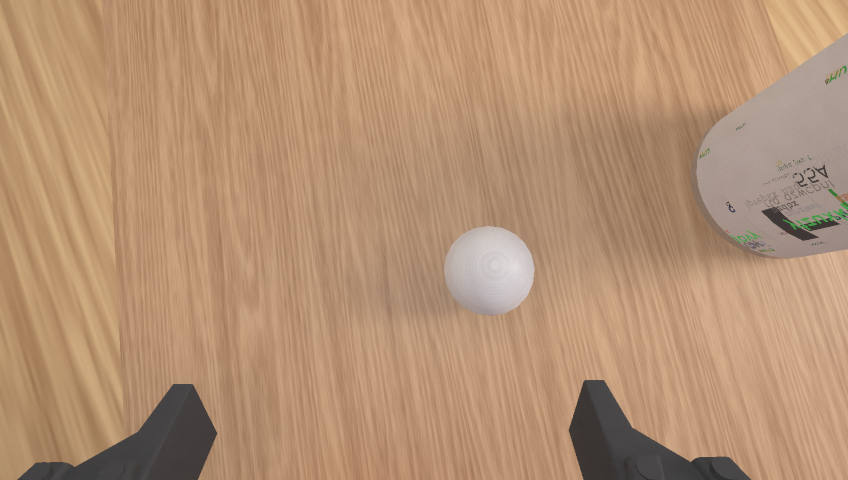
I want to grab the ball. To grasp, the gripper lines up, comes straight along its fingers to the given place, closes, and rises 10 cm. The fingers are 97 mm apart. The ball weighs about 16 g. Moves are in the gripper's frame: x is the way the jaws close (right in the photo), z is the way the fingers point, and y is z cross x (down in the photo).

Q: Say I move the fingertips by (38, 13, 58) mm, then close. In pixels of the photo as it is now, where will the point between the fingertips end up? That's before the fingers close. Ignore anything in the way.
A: (500, 294)

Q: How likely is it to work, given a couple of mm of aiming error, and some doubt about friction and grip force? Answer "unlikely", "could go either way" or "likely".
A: unlikely
